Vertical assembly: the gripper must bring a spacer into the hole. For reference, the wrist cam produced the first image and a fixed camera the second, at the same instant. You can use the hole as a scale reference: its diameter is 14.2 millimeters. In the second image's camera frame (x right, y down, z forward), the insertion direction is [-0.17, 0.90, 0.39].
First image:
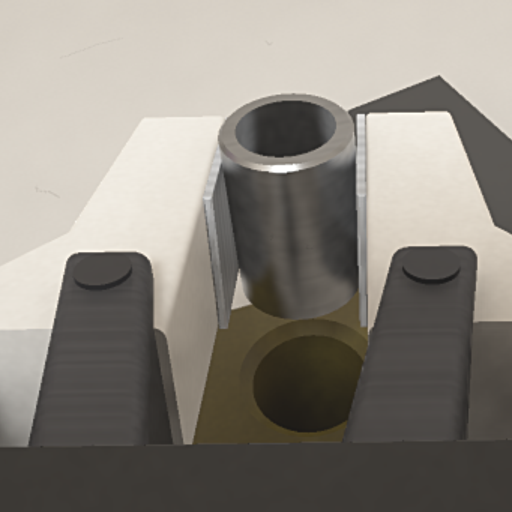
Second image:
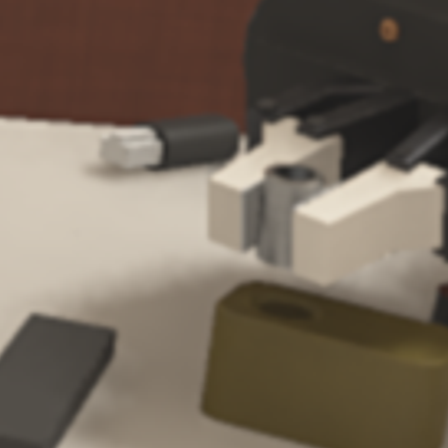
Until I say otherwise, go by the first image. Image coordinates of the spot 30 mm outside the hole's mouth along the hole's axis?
(290, 195)
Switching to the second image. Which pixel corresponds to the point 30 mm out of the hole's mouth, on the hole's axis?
(306, 184)
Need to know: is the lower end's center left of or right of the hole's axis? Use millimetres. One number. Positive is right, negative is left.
-2.2
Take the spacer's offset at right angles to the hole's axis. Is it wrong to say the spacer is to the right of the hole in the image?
Yes
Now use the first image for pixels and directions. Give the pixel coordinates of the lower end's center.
(302, 275)
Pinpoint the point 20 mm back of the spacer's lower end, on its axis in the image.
(286, 131)
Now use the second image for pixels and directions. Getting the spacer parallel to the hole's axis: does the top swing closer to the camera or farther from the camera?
Farther
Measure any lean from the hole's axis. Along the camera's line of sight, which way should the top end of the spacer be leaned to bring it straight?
Away from the camera
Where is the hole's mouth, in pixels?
(286, 306)
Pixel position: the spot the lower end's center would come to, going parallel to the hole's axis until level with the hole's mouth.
(276, 310)
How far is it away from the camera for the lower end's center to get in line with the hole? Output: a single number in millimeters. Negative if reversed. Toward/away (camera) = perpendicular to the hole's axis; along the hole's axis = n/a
+3.5
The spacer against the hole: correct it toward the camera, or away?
away
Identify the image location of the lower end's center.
(284, 256)
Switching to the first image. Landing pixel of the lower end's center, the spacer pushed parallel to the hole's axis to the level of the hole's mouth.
(309, 346)
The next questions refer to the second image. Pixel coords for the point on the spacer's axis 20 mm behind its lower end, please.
(294, 174)
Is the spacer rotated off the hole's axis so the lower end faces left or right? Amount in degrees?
Right, 2 deg
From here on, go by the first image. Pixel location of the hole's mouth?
(309, 374)
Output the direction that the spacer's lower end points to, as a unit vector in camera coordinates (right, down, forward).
[0.05, 0.79, 0.61]
